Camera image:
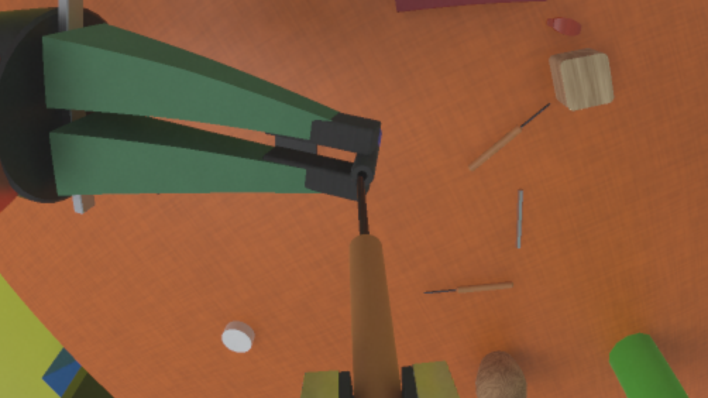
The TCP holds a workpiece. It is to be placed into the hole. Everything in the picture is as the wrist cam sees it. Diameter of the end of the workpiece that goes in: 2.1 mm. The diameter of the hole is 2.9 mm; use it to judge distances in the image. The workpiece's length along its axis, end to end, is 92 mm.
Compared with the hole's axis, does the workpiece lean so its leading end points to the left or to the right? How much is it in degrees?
Left, 7.8°
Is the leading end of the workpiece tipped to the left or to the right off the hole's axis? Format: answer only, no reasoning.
Left
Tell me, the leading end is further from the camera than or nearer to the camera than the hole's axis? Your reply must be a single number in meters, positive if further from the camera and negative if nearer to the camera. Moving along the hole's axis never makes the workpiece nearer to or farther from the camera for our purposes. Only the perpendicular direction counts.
-0.002
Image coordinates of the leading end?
(359, 175)
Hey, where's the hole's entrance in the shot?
(362, 175)
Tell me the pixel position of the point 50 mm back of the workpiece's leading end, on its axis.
(369, 295)
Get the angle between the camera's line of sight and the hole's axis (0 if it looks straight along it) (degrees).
23.1°
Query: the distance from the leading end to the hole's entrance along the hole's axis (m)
0.006 m
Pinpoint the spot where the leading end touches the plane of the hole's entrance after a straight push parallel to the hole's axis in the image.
(361, 167)
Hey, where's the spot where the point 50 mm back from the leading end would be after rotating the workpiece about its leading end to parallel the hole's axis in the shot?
(332, 285)
